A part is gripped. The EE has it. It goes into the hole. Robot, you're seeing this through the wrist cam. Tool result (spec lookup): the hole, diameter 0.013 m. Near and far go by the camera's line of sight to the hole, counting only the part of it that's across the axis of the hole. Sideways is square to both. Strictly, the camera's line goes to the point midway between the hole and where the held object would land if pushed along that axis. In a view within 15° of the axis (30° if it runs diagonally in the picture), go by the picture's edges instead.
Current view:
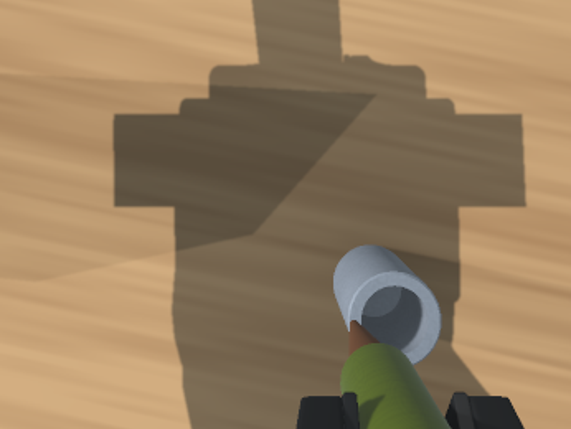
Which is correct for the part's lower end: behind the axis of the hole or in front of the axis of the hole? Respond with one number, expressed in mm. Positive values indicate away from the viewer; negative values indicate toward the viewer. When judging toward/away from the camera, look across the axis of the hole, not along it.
-6
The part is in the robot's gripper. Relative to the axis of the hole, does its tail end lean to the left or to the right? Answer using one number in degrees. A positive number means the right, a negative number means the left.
0.0
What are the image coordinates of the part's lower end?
[354, 324]
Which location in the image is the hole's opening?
[394, 320]
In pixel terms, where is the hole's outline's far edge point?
[411, 351]
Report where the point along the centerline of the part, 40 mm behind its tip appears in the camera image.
[390, 411]
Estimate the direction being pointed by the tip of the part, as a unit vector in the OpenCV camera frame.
[0.00, 0.12, 0.99]
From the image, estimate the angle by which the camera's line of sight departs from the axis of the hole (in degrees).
16.7°
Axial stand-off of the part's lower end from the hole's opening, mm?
9 mm
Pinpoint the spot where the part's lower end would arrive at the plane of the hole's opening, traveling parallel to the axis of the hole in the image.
[348, 311]
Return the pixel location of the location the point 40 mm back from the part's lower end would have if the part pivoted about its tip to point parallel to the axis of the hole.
[390, 411]
